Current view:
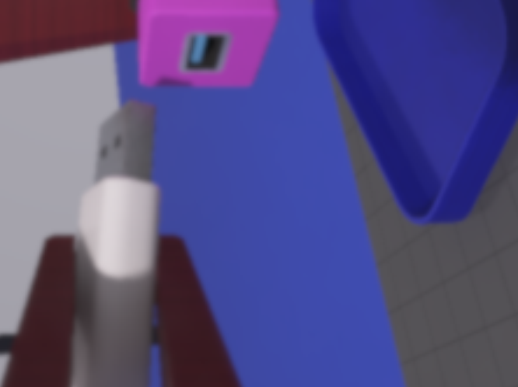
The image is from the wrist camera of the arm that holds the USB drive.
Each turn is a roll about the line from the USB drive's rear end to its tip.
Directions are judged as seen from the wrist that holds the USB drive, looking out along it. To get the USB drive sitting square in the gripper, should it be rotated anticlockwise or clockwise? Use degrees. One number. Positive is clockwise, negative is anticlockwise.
-22

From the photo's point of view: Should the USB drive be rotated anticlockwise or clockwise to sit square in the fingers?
Anticlockwise

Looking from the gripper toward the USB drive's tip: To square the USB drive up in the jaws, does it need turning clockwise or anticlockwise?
Anticlockwise

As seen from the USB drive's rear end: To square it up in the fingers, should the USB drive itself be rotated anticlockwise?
Yes
